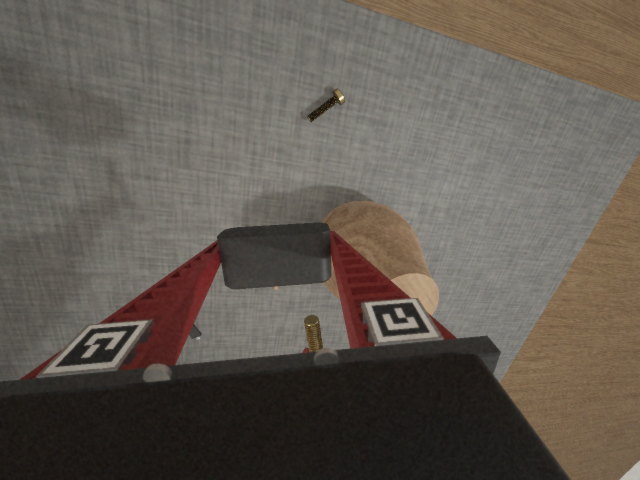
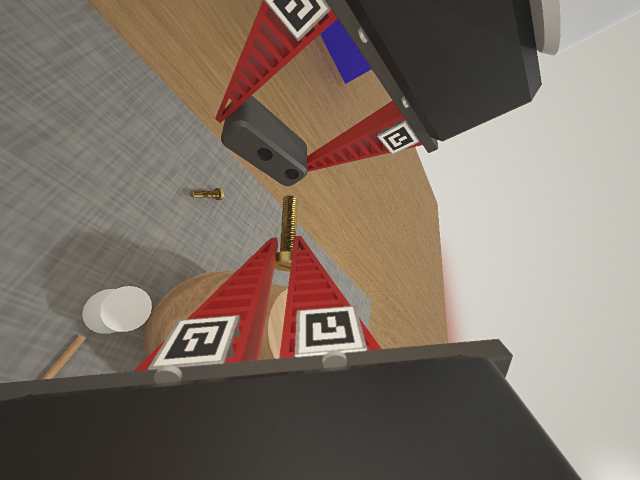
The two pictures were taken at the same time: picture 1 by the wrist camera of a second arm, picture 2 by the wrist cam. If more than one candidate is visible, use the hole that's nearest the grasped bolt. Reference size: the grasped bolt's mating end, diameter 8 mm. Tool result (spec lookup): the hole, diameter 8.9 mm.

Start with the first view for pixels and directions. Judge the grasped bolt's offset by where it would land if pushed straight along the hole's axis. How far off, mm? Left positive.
3 mm

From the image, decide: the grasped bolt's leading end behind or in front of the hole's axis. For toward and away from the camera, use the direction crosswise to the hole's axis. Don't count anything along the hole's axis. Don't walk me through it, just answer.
in front

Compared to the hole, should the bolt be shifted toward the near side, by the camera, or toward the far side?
Toward the far side, 2 mm.

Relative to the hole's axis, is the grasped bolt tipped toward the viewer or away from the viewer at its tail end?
away
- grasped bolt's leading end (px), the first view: [311, 319]
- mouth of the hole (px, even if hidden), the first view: [314, 277]
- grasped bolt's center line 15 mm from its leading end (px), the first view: [314, 341]
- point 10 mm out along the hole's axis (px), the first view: [315, 296]
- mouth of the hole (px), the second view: [291, 174]
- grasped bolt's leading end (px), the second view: [290, 198]
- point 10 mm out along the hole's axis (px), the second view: [291, 186]
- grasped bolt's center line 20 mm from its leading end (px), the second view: [288, 231]
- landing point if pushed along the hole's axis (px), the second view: [290, 169]
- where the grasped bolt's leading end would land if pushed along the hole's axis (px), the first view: [308, 280]

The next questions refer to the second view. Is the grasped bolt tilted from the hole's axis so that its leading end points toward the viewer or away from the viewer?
toward

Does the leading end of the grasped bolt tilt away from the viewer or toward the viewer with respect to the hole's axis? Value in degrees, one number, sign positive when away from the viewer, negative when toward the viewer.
-7.8
